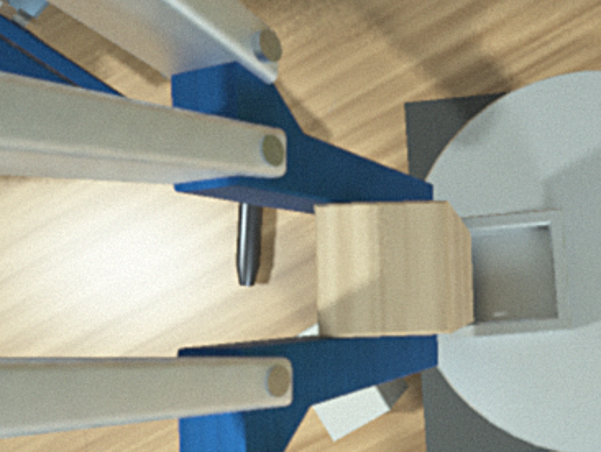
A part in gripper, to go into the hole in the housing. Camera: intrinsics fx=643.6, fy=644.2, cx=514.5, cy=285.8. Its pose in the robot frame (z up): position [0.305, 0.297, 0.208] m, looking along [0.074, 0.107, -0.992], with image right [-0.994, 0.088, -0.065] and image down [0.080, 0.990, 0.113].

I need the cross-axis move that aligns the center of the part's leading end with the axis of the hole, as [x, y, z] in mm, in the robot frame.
[-20.0, 0.3, 0.0]

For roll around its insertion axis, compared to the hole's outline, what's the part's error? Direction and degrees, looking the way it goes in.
Clockwise 2.6°

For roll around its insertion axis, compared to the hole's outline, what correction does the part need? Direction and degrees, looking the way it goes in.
Counterclockwise 2.6°

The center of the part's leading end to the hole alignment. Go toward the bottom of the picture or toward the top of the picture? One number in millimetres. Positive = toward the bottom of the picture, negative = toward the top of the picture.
-1.2

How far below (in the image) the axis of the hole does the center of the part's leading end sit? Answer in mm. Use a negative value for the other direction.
1.2

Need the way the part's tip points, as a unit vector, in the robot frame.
[0.07, 0.12, -0.99]

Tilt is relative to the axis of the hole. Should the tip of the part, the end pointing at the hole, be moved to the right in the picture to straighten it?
Yes

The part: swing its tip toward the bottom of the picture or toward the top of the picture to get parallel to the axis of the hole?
Down

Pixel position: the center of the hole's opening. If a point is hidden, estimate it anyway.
[505, 273]

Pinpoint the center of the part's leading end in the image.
[428, 278]

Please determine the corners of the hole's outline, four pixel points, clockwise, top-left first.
[457, 232], [548, 224], [555, 316], [463, 323]

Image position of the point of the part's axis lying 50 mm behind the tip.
[389, 270]

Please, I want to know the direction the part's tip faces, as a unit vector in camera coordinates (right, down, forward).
[0.00, 0.02, 1.00]

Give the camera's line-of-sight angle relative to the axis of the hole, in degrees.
7.3°

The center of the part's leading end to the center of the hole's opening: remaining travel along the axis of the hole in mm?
Hard to tell when looking along the axis: about 0 to 8 mm. A look from the side would settle it.

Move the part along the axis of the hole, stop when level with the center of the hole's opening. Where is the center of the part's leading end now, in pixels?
[429, 279]

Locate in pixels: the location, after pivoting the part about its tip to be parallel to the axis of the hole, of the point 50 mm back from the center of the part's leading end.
[368, 256]
